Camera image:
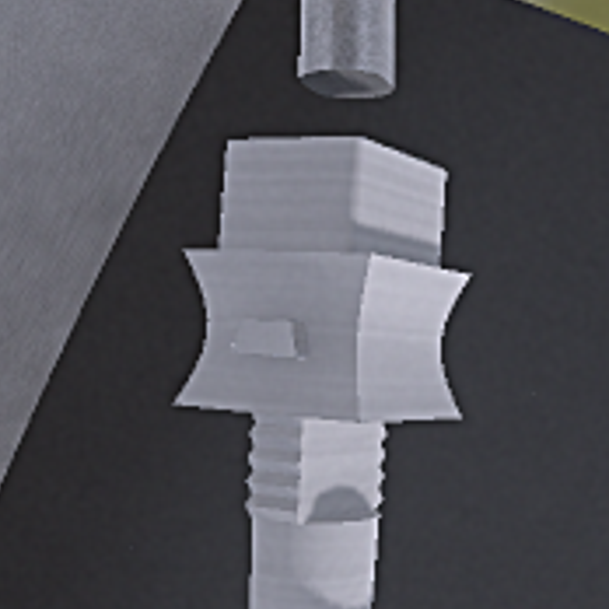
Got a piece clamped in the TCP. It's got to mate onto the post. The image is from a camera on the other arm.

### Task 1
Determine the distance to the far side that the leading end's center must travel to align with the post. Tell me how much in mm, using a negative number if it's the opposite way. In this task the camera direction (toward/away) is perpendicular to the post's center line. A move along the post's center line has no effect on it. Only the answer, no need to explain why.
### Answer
4.3

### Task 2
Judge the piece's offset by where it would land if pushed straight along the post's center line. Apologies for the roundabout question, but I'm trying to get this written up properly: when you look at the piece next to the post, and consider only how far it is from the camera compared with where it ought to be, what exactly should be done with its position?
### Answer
Move it farther from the camera

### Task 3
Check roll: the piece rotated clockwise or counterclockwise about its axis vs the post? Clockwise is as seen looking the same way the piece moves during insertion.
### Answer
counterclockwise
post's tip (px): [347, 84]
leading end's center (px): [340, 155]
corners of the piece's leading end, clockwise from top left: [223, 139], [360, 135], [449, 170], [324, 171]
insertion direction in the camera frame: [0.00, -1.00, 0.00]
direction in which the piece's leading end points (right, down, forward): [0.07, -1.00, -0.01]
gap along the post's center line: 10.0 mm
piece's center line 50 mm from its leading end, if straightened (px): [340, 562]
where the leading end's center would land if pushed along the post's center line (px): [342, 76]
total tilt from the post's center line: 4°
